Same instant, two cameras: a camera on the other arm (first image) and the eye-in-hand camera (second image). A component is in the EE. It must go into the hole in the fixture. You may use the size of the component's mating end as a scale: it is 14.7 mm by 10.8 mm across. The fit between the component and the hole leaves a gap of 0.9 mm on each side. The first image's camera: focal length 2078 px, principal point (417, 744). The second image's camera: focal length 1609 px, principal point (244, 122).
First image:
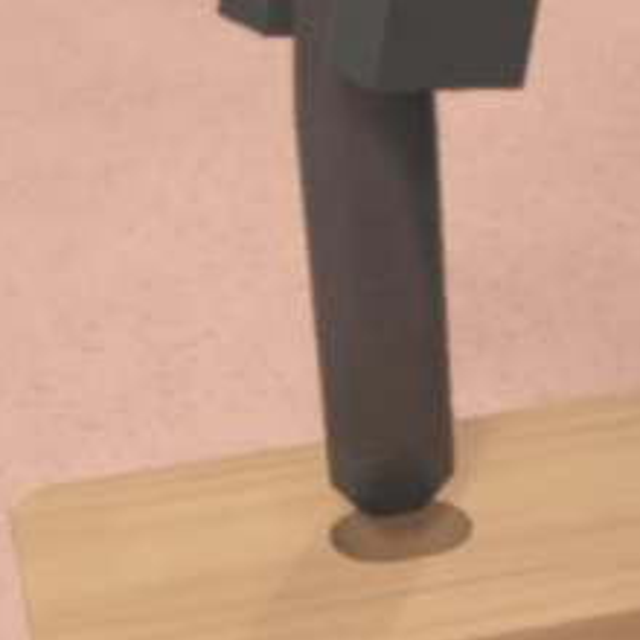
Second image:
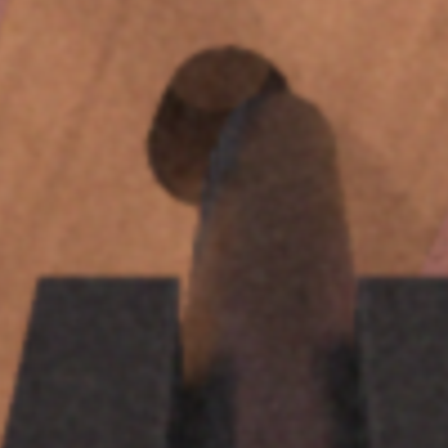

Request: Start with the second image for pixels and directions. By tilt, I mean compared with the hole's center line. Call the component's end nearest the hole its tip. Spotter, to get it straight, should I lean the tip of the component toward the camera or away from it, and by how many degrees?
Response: Toward the camera, 2°

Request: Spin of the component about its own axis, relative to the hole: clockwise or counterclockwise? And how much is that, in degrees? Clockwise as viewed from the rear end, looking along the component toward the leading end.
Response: 0 deg

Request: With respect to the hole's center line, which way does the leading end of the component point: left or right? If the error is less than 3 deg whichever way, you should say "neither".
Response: neither

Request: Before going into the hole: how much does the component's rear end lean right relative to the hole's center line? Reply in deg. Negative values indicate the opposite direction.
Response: -1

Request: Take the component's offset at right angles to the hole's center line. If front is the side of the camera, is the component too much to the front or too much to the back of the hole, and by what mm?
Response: Too much to the back, 2.5 mm.

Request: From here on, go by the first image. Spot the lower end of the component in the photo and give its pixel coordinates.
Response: (394, 500)

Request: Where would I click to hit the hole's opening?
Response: (401, 530)

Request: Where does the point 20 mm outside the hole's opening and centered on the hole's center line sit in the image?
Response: (392, 371)

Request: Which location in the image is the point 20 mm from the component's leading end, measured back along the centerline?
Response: (382, 345)

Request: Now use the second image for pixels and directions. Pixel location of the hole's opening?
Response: (220, 129)

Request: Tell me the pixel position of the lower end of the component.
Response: (268, 155)

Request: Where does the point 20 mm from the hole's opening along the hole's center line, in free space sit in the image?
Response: (218, 198)

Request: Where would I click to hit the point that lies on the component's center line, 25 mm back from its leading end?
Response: (268, 241)

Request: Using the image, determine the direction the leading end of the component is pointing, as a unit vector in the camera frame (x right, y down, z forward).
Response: [0.01, -0.25, 0.97]

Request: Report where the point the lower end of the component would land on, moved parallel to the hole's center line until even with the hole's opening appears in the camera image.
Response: (268, 152)

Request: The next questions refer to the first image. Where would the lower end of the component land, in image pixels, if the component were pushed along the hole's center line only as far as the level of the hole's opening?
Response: (394, 507)
